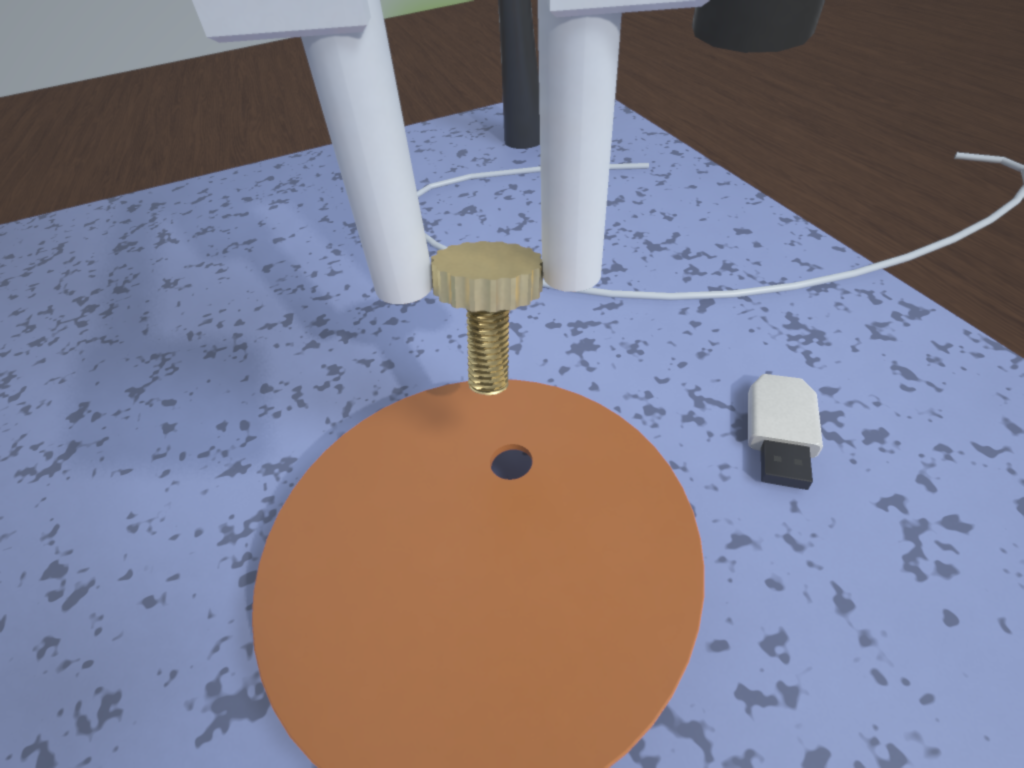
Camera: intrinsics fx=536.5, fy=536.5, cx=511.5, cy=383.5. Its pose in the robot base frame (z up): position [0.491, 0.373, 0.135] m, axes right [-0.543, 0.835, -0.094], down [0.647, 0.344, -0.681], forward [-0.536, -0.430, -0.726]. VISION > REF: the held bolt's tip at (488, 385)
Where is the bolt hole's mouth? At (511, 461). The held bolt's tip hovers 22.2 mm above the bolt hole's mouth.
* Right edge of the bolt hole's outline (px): (532, 457)
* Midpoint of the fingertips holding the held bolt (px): (488, 279)
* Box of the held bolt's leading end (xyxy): [468, 374, 507, 396]
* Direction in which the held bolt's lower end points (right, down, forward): [-0.02, 0.84, 0.54]
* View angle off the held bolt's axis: 57.1°
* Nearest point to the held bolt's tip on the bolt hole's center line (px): (502, 406)
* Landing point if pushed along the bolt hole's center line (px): (498, 440)
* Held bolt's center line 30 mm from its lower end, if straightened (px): (469, 285)

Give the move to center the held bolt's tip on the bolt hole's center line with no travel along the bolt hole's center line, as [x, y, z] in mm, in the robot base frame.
[4.2, 6.9, 0.0]

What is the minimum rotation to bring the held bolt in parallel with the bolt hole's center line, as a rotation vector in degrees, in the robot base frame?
[-2, 15, 0]

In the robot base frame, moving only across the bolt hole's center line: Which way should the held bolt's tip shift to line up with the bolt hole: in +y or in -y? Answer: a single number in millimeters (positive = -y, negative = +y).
-6.9

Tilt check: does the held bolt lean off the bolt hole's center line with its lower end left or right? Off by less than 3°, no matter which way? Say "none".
Left

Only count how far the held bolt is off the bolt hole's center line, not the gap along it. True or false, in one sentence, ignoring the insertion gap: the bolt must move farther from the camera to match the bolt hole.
False, it must not move farther from the camera.

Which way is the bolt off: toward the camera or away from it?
Away from the camera, 7.7 mm.

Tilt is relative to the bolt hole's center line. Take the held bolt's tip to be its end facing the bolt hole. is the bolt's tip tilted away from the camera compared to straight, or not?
no

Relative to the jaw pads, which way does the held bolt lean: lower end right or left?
Left
